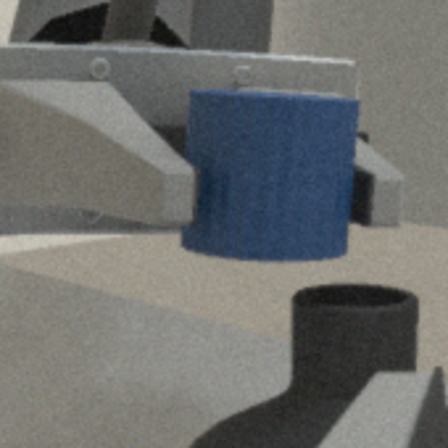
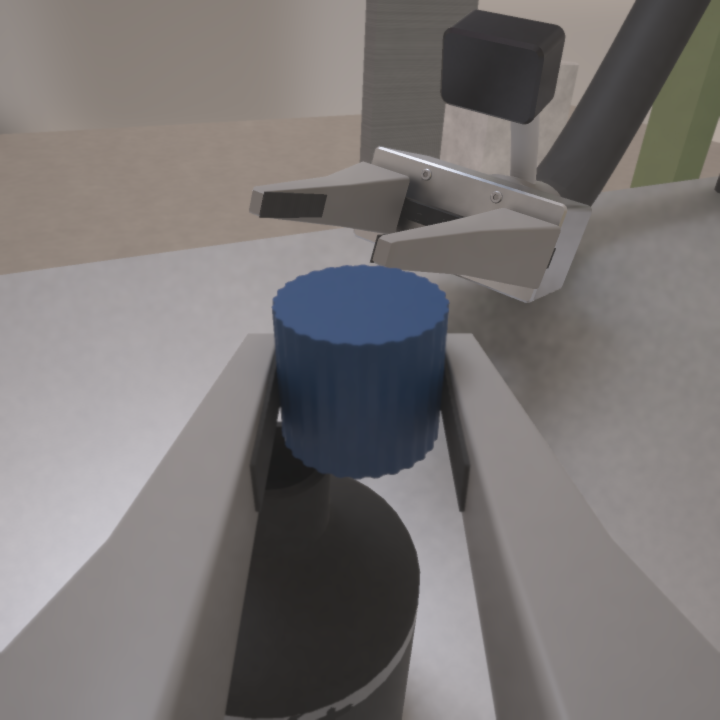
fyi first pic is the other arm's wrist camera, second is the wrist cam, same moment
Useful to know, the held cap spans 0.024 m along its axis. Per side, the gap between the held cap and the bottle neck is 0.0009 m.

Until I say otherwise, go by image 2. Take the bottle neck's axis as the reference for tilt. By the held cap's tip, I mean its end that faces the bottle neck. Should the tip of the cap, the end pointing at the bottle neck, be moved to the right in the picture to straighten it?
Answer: No

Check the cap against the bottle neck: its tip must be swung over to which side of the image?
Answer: Left

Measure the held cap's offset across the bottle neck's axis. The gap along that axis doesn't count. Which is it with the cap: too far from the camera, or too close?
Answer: Too close to the camera, 1.8 mm.

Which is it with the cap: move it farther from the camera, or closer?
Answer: Move it farther from the camera, 1.8 mm.

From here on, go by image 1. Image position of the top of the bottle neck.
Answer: (355, 295)

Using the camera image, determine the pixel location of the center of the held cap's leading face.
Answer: (263, 247)

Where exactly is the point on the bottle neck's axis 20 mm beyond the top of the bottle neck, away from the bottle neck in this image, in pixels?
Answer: (360, 172)

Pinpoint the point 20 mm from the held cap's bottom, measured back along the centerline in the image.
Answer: (273, 120)

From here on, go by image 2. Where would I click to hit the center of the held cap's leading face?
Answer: (360, 425)

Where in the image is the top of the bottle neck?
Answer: (272, 455)

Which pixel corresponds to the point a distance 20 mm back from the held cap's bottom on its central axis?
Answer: (360, 322)

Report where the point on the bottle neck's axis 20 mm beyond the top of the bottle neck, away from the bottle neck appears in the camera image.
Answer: (268, 361)

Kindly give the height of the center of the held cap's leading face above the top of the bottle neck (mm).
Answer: 8.2 mm

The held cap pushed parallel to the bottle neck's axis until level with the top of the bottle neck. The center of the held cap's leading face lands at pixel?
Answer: (358, 461)

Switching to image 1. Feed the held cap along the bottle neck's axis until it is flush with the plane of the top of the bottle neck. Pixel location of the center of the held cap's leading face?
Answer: (262, 299)
